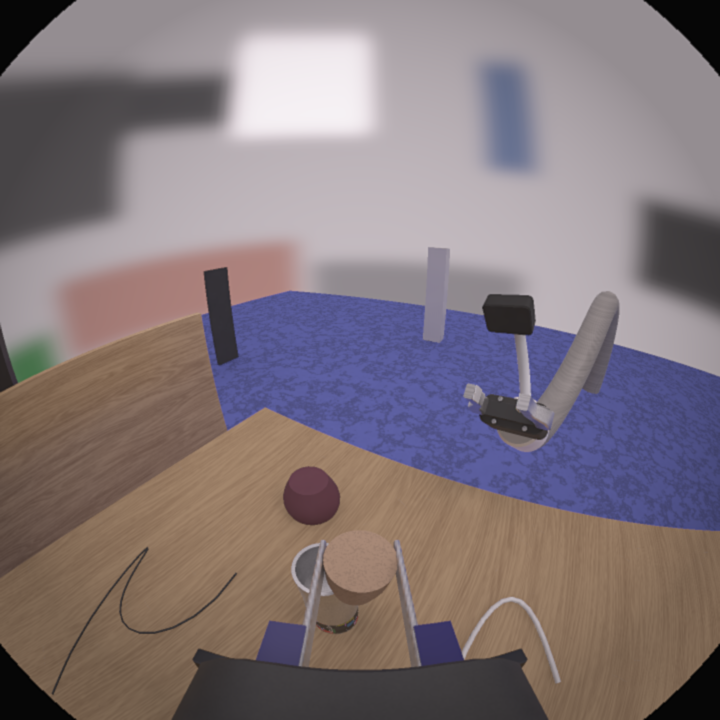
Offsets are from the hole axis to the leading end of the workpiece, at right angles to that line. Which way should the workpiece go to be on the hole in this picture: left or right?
left
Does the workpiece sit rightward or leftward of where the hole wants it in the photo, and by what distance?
Rightward, 16.8 mm
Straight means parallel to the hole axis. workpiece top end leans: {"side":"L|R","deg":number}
{"side":"R","deg":5}
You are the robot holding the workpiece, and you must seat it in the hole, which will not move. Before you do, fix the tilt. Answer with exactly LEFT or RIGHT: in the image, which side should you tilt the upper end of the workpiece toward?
LEFT
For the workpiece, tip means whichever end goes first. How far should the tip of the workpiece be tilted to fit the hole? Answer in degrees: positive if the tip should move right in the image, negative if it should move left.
+5°
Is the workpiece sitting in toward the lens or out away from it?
in
